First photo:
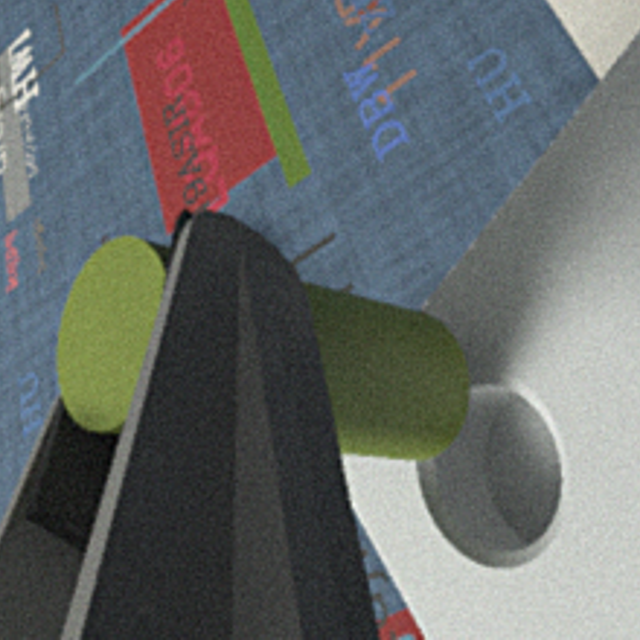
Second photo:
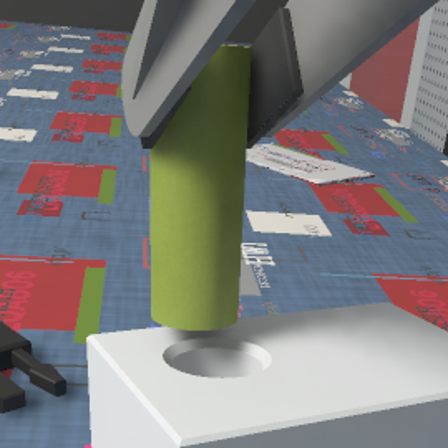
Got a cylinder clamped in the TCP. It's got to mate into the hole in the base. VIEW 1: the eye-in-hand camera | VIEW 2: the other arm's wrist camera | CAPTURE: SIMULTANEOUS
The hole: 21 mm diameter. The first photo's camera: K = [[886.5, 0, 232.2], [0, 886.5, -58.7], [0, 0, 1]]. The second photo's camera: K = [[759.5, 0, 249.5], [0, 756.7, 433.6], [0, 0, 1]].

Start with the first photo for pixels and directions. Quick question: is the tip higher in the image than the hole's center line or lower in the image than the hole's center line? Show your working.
Tip at [411, 382], hole at [487, 463]
Gap along the axis ≈ 5.4 mm
Pushed straight in, it lands at [431, 386]
Its miss has a component of 68.8 px up in the image
Scale that way ≈ 7.48 px/mm
Offset = 68.8 / 7.48 = 9.2 mm
Final answer: higher
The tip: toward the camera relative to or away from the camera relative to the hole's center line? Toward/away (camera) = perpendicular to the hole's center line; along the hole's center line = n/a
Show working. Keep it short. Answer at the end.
The first photo: tip at [411, 382], hole at [487, 463]
The second photo: tip at [194, 315], hole at [217, 356]
Let g be the gap along the axis, d the offset away from the first photo's camera, and s the offset downward in the first photo
s ≈ -9.2 mm
In the first photo it looks 10.7 mm out along the axis: 0.53 g + 0.85 d + 0.05 s = 10.7
In the second photo it looks 9.5 mm out along the axis: 0.93 g + 0.13 d - 0.34 s = 9.5
Solving: g = 5.5 mm, d = 9.7 mm
Final answer: away
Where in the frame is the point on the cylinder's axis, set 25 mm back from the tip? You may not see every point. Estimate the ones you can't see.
[302, 363]
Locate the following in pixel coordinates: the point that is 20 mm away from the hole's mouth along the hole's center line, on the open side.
[403, 455]
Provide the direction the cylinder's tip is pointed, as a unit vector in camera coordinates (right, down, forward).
[0.71, 0.40, 0.58]
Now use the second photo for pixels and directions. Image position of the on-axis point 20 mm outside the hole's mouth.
[220, 270]
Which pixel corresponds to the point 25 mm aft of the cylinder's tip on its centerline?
[197, 209]
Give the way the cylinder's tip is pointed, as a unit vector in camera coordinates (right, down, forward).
[-0.05, 0.89, 0.46]
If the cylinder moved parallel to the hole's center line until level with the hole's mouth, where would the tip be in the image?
[194, 337]
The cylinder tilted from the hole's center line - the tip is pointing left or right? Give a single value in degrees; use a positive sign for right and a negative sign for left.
0
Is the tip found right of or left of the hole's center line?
left
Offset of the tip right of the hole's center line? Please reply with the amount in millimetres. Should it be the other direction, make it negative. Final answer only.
-5.6
